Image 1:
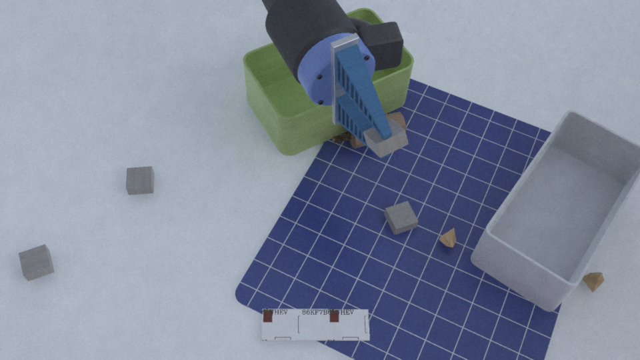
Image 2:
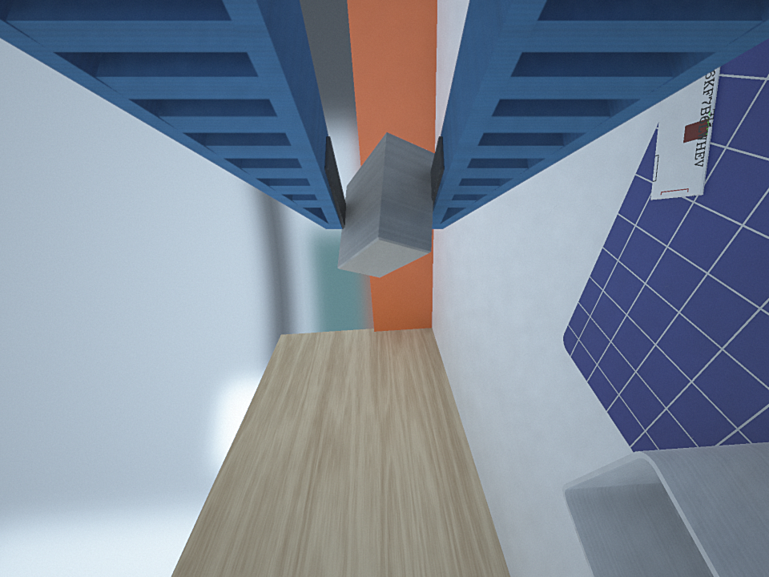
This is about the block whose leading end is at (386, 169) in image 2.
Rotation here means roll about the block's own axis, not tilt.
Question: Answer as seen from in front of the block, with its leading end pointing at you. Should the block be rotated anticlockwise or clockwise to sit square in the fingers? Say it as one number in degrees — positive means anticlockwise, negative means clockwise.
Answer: -27
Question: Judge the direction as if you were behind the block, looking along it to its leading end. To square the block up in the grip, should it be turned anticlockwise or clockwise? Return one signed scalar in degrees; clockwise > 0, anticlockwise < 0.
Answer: -27
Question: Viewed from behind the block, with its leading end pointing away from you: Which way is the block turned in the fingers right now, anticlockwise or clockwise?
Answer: clockwise
